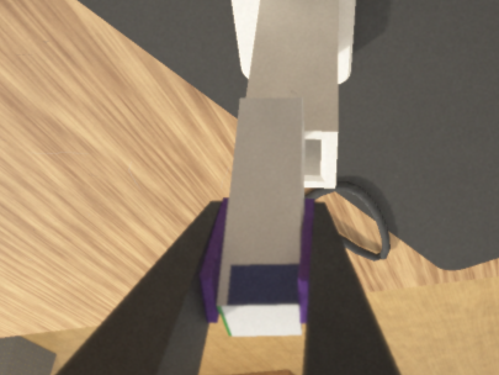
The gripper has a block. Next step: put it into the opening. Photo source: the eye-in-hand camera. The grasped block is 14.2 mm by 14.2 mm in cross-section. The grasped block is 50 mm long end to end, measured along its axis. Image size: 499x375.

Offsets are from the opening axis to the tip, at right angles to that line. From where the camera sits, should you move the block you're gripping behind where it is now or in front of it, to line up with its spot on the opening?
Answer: Behind
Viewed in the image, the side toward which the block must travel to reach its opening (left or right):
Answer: Right
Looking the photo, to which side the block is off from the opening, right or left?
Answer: Left
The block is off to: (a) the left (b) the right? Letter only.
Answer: a
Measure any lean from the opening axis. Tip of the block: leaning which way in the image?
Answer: Left
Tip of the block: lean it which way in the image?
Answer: Right
